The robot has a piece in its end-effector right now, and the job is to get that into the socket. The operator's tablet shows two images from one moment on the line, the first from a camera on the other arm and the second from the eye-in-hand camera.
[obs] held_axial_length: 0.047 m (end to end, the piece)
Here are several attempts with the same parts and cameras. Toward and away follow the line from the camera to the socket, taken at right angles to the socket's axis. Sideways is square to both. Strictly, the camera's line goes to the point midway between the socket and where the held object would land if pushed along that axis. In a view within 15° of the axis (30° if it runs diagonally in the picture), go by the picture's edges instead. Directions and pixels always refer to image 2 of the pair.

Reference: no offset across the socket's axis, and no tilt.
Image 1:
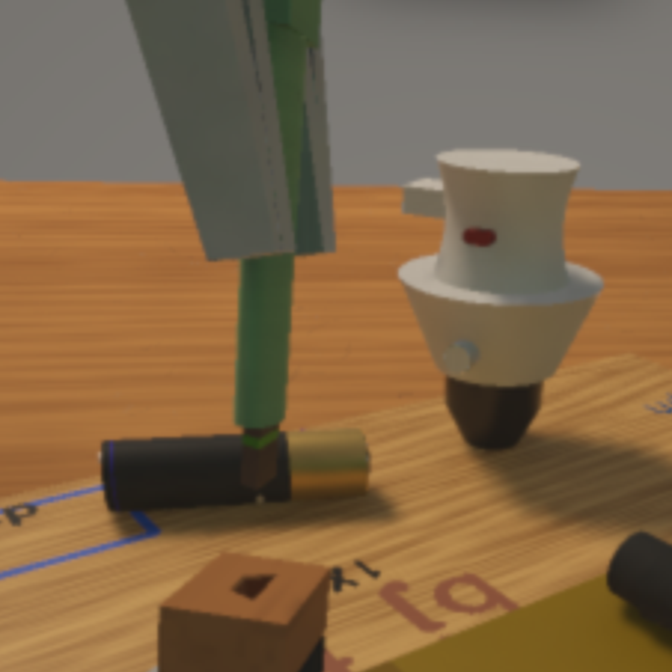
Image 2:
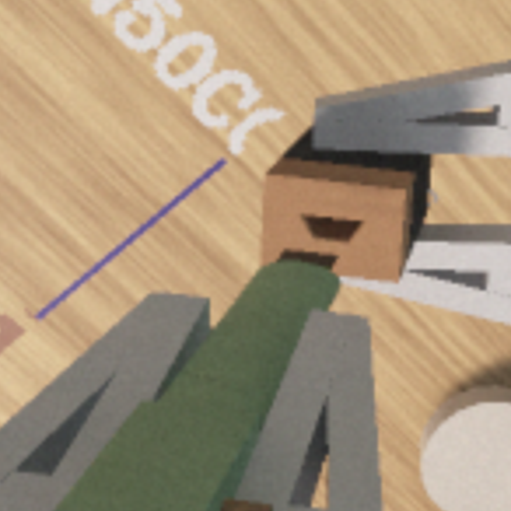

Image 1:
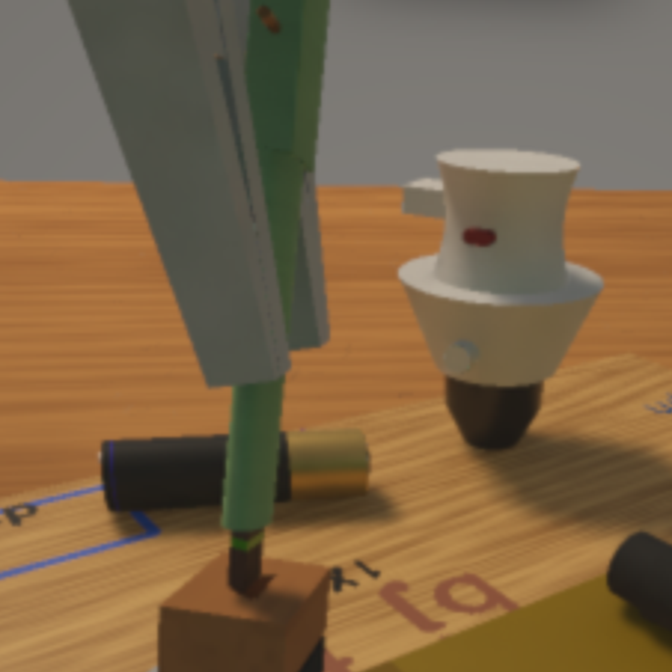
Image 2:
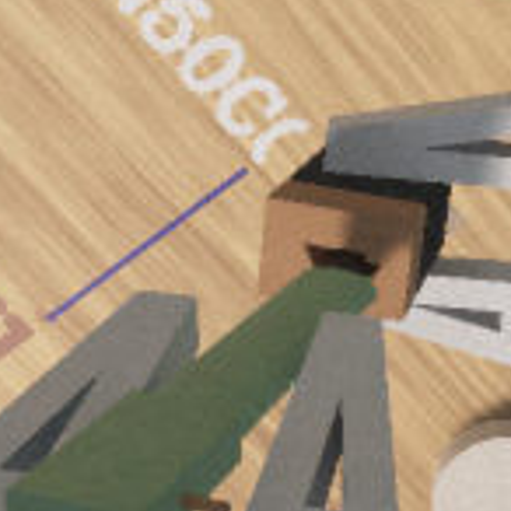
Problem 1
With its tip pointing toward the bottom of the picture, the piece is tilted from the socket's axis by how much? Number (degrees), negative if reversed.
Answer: 1
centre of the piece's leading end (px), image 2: (357, 268)
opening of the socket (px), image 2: (334, 260)

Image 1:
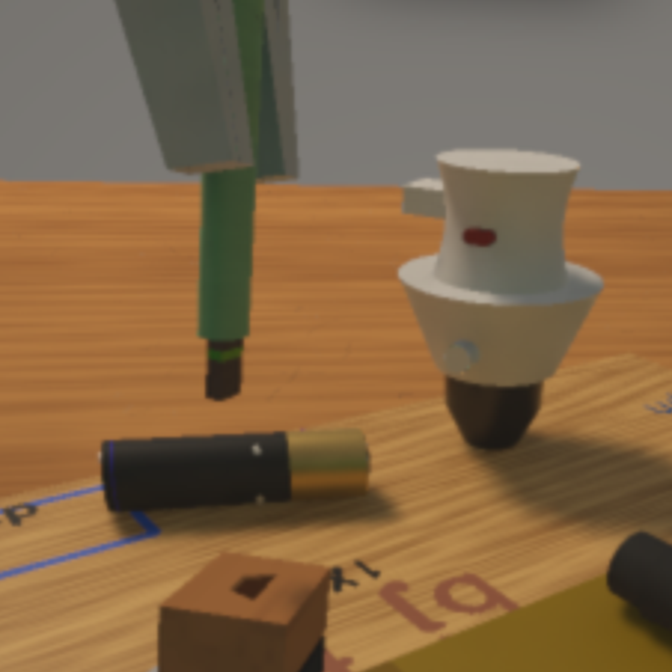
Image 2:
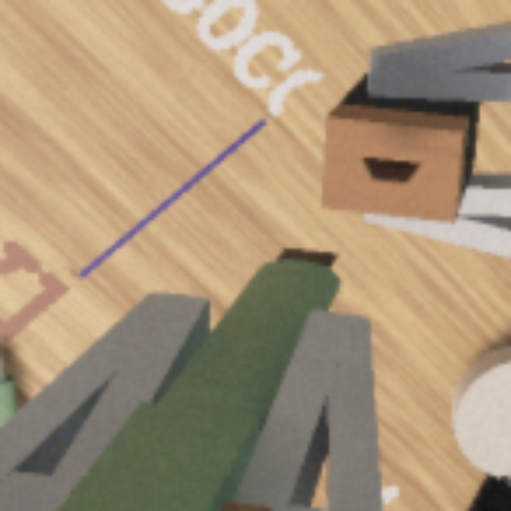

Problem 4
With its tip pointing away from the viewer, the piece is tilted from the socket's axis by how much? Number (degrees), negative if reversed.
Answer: 0
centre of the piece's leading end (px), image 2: (312, 258)
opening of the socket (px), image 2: (391, 170)

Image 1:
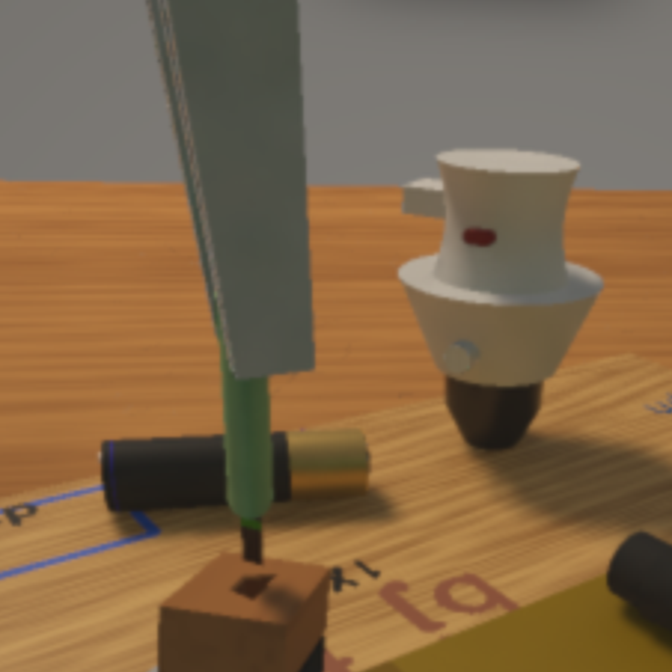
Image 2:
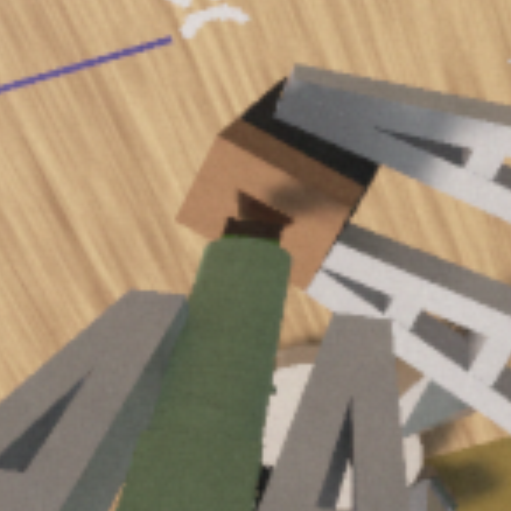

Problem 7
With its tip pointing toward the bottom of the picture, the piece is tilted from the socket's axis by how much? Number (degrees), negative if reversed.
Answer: -7
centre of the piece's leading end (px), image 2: (254, 227)
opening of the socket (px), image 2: (261, 215)

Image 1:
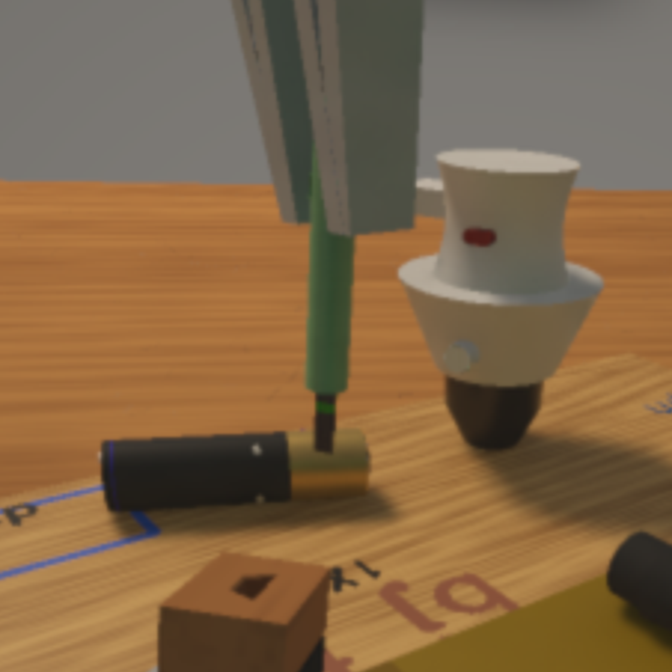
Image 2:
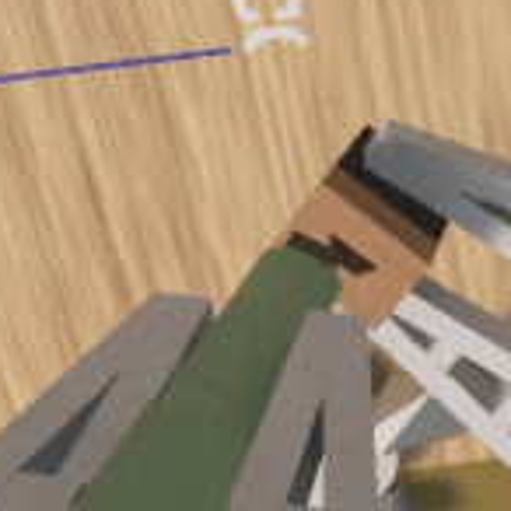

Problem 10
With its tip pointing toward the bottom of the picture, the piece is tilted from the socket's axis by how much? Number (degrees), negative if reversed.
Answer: -2
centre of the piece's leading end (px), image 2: (316, 248)
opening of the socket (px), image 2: (348, 258)

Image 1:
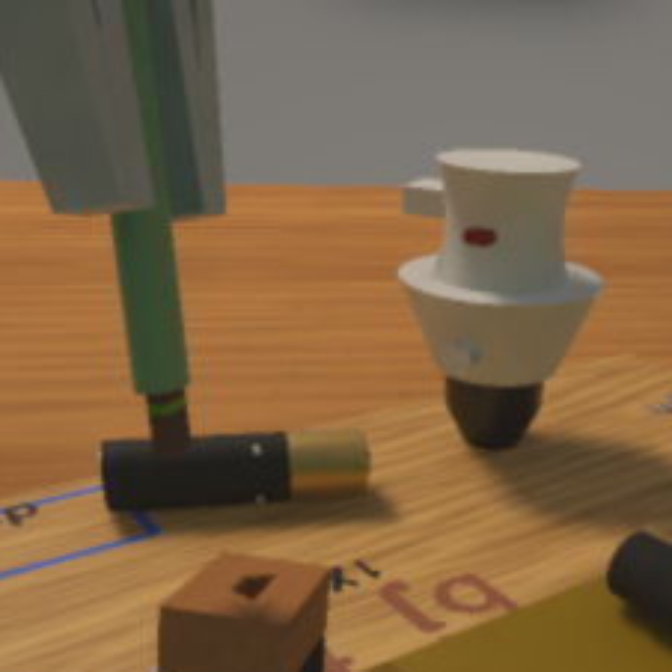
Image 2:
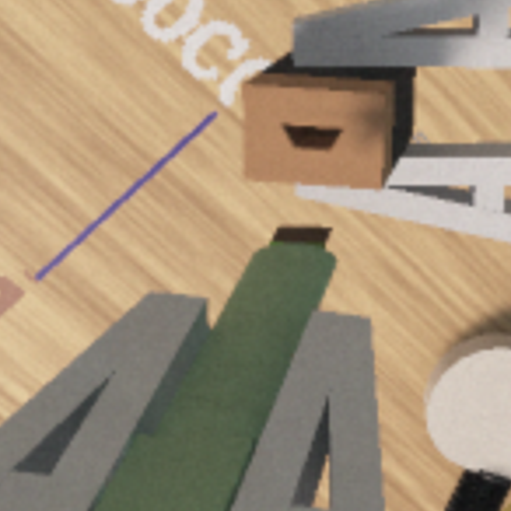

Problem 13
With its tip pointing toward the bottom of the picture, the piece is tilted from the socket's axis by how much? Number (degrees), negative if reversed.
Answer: -8
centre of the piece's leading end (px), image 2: (307, 233)
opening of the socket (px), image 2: (312, 137)
